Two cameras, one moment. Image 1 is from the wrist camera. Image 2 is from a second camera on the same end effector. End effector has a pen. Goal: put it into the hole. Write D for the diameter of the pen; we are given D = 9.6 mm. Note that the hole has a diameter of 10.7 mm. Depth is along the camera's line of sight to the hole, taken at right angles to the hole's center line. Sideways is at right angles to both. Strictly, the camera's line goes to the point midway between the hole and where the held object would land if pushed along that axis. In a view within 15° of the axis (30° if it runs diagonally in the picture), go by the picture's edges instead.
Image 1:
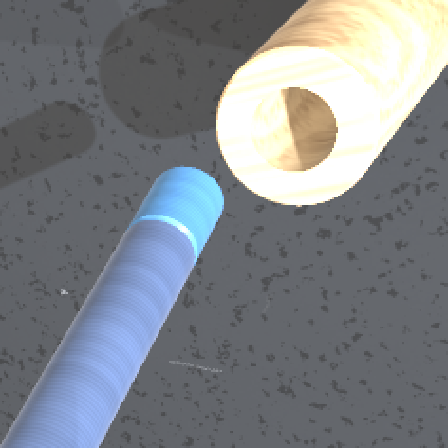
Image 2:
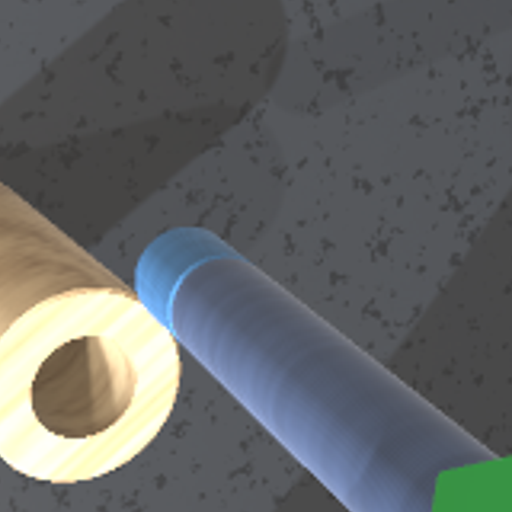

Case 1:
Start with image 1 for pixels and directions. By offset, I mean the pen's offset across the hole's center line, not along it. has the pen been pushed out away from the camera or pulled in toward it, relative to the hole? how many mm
pushed out away from the camera, 13.7 mm
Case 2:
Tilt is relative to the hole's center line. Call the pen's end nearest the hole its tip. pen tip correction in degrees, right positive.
9
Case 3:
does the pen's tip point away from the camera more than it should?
no
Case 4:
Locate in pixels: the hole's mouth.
[293, 130]
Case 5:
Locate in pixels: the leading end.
[189, 194]
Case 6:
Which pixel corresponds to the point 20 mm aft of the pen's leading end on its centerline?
[136, 289]
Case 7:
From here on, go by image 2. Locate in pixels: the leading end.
[182, 273]
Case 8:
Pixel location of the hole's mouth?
[84, 387]
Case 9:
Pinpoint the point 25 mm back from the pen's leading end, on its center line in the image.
[271, 351]
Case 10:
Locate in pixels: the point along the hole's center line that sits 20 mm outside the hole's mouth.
[173, 472]
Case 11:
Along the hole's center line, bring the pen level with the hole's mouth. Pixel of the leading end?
[167, 261]
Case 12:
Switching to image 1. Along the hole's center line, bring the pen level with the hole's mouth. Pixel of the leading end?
[200, 182]
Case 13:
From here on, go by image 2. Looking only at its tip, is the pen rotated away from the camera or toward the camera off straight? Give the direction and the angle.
Away from the camera, 9°
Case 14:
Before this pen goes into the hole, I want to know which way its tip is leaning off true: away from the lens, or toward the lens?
Away from the lens
